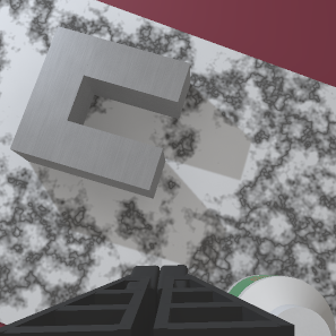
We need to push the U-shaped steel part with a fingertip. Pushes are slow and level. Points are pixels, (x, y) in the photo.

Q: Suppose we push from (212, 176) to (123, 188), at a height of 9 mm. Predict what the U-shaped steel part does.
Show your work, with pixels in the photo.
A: In the photo, it goes mostly left.
The center of mass is at (99, 112). Projected to the push's height, it's at (102, 116).
The push's line passes below the center of mass.
Pushing left, below the center of mass, turns it clockwise.
Answer: It slides, and turns clockwise by about 25° (seen from above).
